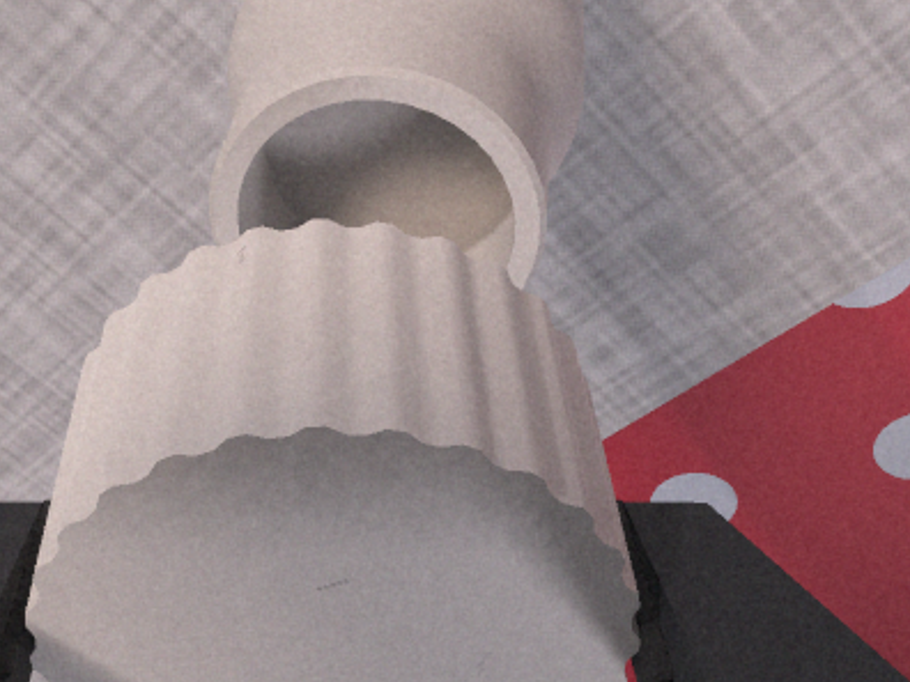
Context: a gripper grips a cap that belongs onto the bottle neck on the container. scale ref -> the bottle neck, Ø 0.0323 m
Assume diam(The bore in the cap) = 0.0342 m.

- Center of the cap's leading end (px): (333, 437)
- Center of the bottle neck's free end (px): (374, 228)
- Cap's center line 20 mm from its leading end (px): (333, 644)
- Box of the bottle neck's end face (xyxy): [214, 76, 539, 357]
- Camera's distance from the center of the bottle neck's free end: 12.3 cm
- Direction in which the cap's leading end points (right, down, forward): [0.00, -0.66, 0.75]
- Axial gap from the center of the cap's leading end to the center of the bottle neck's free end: 31 mm
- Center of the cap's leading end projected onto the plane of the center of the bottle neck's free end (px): (376, 223)
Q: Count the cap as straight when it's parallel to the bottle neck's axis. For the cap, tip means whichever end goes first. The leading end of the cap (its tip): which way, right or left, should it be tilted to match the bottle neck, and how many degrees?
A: Right, 8°
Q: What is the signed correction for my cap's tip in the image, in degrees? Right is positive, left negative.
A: 8°
